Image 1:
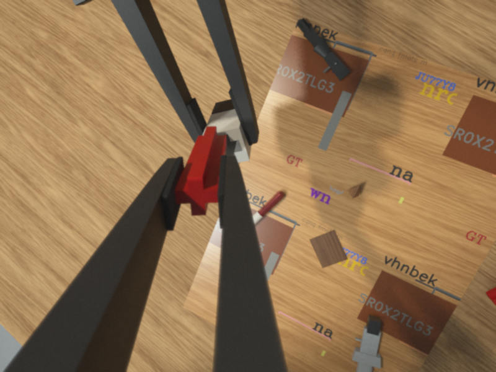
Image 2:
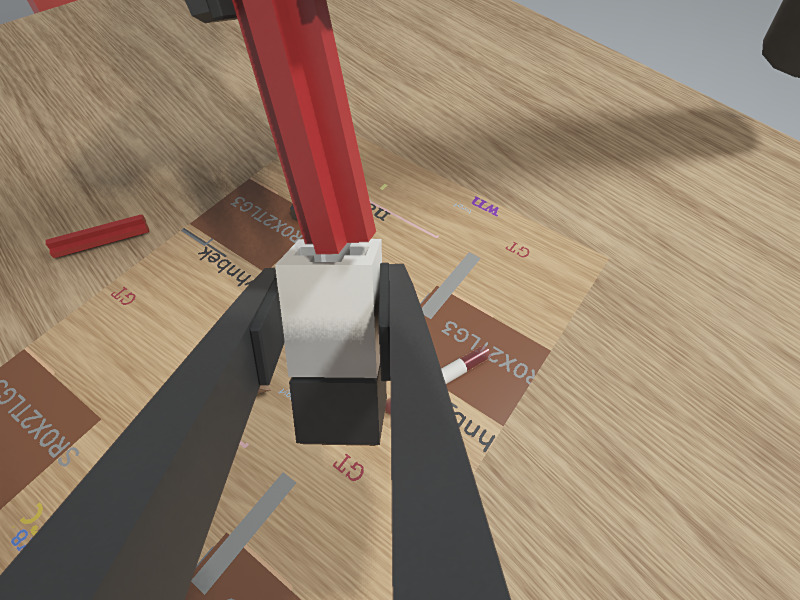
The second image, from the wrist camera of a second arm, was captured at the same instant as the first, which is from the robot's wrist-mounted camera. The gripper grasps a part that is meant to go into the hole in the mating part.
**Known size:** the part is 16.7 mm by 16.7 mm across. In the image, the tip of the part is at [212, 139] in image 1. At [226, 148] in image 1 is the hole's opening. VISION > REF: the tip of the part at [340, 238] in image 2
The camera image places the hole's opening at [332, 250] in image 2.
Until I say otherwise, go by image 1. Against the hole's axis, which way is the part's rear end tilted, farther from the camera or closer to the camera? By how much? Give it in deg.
Closer, 13°
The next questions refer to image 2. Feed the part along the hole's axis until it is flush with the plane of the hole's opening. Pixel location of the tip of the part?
[342, 263]
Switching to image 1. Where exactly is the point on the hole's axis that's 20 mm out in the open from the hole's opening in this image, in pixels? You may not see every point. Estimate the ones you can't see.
[222, 165]
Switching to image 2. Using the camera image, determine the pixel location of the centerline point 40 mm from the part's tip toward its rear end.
[294, 58]
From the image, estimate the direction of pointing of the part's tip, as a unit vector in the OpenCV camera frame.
[0.17, 0.84, 0.51]
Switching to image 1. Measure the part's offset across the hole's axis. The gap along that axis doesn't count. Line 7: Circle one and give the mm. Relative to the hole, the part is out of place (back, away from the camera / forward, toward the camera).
Forward, toward the camera, 7 mm
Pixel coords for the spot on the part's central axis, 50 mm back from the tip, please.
[203, 171]
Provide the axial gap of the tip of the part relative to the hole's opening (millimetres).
6 mm
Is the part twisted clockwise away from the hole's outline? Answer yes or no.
Yes
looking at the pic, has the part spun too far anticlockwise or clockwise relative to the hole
clockwise
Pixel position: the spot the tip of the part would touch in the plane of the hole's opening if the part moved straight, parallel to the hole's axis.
[214, 134]
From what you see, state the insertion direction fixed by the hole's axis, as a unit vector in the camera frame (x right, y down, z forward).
[0.07, -0.60, 0.80]
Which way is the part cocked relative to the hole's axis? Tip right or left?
Left
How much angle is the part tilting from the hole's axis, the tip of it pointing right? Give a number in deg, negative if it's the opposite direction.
-2
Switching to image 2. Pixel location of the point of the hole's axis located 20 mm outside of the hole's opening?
[326, 174]
